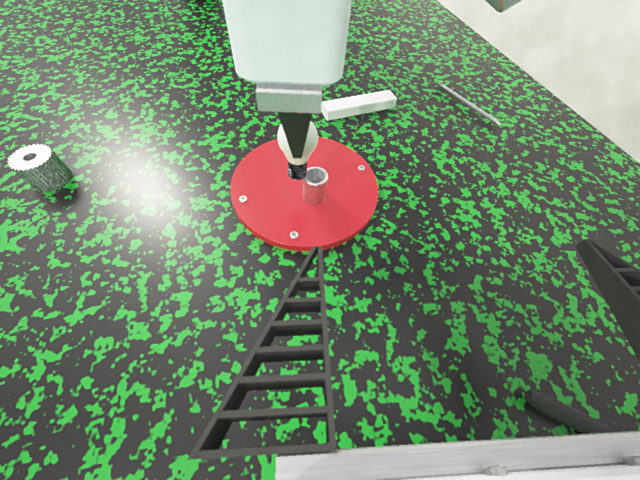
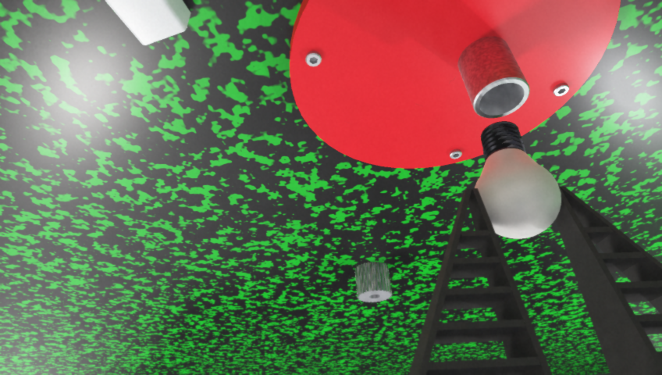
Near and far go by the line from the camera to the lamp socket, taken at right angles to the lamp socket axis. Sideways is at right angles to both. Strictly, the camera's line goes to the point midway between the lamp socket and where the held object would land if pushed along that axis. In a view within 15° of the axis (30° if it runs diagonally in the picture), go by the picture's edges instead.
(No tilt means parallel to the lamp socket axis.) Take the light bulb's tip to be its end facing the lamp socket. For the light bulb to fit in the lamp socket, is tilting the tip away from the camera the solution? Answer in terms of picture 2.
No

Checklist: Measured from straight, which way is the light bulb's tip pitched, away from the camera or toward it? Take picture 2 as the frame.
The tip is pitched 5.3° away from the camera.

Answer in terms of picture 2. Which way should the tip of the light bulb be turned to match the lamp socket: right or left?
Left

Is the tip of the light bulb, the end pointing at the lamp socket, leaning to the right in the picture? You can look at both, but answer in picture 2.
Yes

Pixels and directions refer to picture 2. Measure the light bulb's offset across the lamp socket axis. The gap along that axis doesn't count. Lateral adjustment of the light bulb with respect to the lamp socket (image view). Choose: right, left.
Right

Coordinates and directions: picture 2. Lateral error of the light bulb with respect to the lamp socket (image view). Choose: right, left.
Left

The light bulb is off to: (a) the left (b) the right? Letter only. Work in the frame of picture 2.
a

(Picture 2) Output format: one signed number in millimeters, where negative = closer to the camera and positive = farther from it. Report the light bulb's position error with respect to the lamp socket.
11.3
